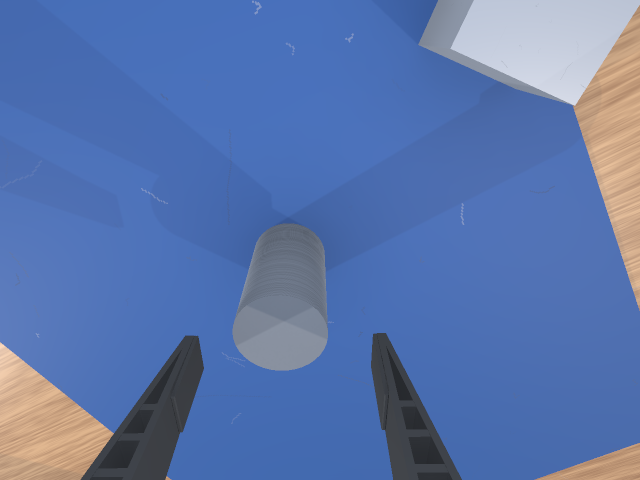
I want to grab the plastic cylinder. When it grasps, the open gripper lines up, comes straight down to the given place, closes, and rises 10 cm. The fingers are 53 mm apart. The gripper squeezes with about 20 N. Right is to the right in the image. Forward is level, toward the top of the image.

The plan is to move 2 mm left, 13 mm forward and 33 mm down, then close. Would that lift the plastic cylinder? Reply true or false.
true
